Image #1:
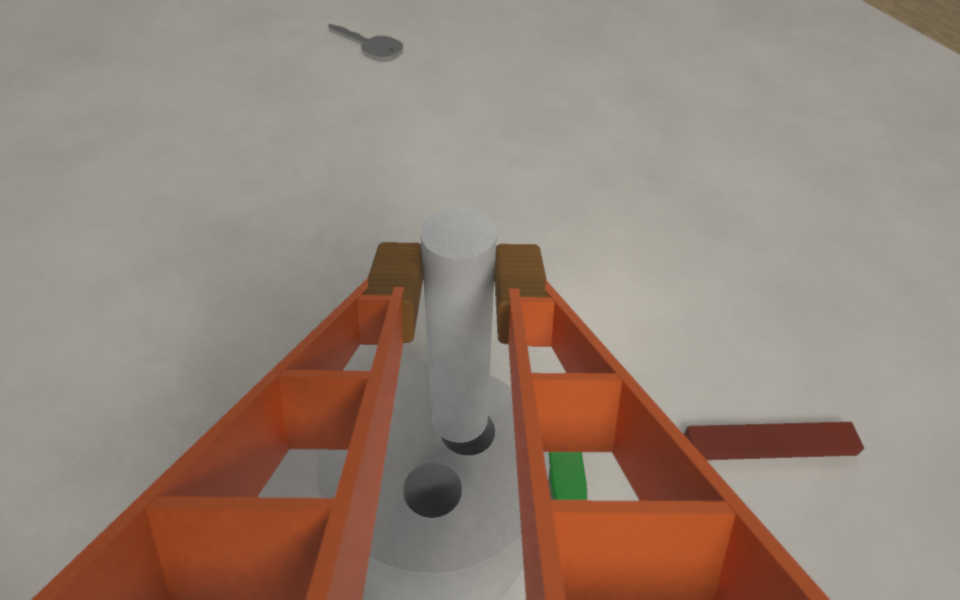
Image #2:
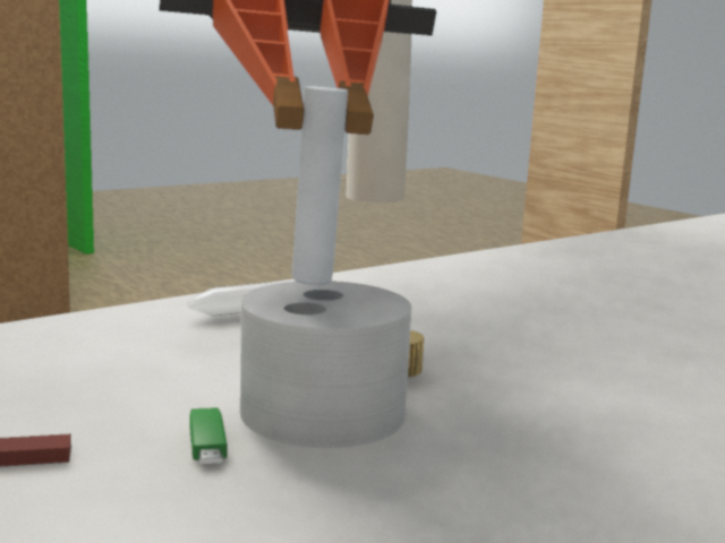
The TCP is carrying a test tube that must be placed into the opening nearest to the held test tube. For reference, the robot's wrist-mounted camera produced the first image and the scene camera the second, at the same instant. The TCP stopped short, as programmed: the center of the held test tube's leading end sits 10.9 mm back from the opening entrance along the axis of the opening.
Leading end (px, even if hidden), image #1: (460, 419)
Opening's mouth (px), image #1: (467, 430)
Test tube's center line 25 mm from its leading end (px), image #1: (459, 369)
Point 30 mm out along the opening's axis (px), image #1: (472, 374)
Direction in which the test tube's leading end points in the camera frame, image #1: [-0.02, 0.66, 0.75]
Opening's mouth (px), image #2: (305, 308)
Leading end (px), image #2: (311, 279)
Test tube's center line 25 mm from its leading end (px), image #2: (316, 217)
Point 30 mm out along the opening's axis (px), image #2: (307, 233)
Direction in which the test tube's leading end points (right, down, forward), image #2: [-0.09, 0.96, 0.25]
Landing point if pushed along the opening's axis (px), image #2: (311, 306)
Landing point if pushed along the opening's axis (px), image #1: (458, 438)
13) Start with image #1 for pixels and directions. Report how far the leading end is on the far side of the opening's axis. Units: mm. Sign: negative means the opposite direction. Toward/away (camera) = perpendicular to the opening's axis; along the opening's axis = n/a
-3
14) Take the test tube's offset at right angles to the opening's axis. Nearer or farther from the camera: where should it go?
farther
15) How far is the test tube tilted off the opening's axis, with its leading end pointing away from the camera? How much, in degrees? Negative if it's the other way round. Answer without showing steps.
-0.6
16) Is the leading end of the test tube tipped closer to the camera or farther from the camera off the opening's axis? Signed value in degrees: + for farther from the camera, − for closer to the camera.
-0.6
